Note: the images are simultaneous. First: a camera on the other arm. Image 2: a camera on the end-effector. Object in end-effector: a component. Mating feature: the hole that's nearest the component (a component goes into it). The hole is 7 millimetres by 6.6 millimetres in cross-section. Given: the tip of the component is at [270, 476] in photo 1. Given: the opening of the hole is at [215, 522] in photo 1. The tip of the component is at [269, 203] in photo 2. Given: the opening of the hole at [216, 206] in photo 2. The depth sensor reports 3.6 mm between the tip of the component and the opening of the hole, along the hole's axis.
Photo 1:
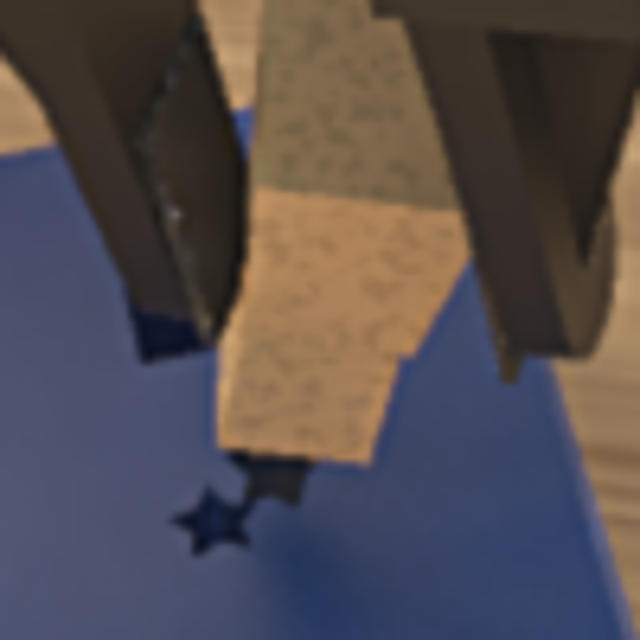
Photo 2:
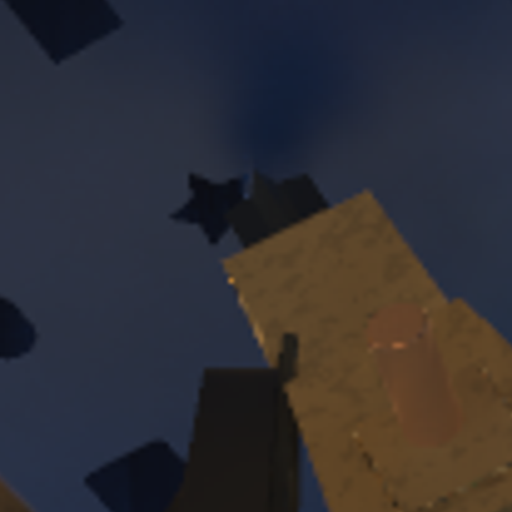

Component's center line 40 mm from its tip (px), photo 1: [367, 123]
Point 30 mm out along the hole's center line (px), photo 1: [175, 246]
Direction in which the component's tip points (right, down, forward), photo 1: [-0.17, 0.57, 0.80]
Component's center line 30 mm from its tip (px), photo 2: [433, 467]
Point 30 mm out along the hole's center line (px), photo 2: [244, 486]
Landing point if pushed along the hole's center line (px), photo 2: [265, 176]
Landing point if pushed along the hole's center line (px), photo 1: [274, 507]
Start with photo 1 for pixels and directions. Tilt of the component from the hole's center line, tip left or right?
Left
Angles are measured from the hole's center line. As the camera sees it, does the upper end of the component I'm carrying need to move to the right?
No
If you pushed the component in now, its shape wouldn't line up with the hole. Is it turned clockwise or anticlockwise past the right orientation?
It's turned clockwise past it.
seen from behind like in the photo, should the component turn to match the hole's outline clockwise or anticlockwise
anticlockwise
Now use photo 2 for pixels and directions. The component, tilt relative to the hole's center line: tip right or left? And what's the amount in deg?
Left, 14.0 degrees
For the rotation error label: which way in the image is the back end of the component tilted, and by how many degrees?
Right, 14.0°
